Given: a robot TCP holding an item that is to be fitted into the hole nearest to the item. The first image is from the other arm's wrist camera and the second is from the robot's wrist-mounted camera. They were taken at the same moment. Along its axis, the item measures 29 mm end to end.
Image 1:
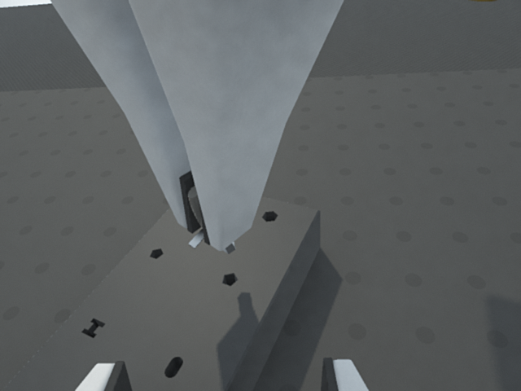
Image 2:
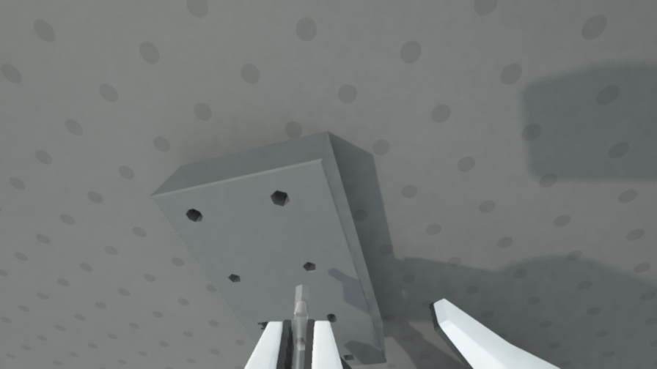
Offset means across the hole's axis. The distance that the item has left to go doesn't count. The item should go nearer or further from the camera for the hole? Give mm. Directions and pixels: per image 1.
Nearer, 2.4 mm.
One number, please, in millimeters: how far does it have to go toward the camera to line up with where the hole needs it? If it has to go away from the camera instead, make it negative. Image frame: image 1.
+2.4 mm
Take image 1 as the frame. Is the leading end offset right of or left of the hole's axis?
right
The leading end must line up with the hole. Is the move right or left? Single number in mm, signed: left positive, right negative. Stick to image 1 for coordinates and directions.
2.2
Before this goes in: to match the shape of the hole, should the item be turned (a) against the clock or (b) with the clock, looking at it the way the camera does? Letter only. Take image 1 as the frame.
a
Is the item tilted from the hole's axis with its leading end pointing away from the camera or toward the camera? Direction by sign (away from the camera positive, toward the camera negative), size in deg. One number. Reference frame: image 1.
11
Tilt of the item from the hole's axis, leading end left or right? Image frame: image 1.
right
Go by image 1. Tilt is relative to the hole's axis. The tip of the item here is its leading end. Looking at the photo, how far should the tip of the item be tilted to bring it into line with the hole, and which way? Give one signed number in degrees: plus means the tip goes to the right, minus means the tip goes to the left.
-9°
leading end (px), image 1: x=229, y=248
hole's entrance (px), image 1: x=229, y=279
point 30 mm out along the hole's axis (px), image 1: x=210, y=207
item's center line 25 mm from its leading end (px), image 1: x=200, y=199
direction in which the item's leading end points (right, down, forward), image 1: [0.20, 0.57, 0.80]
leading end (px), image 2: x=302, y=287
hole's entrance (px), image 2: x=309, y=267
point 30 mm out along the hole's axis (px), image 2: x=296, y=356
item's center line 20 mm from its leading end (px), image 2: x=298, y=361
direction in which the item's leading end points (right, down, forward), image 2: [-0.01, -0.73, 0.68]
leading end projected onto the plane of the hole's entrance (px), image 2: x=307, y=260
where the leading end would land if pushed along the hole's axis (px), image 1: x=235, y=271
